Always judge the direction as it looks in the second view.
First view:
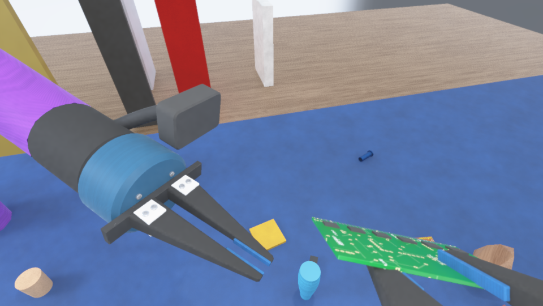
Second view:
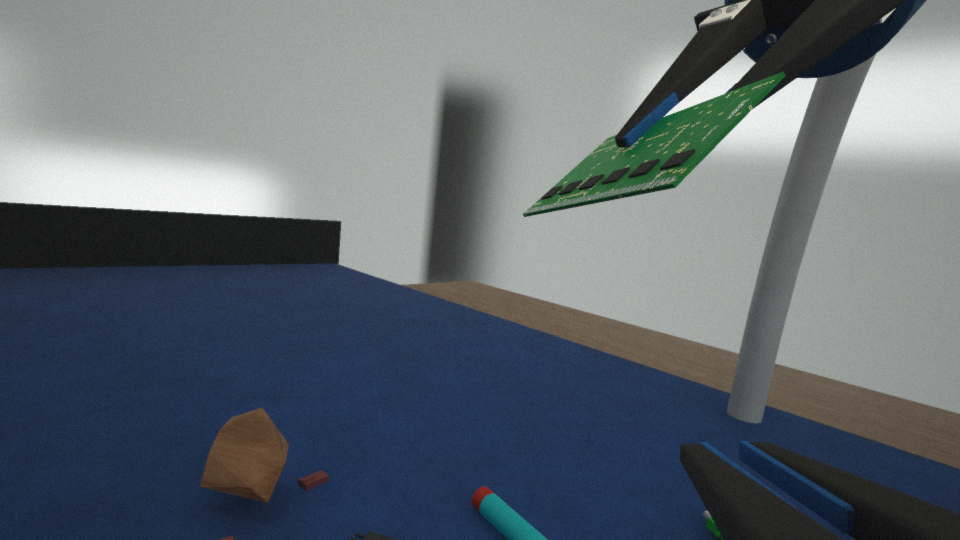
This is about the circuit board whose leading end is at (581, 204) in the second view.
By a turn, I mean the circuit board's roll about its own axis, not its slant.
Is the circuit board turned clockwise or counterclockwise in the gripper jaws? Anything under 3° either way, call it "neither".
counterclockwise
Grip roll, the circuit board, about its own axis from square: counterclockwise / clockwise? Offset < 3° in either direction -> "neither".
counterclockwise
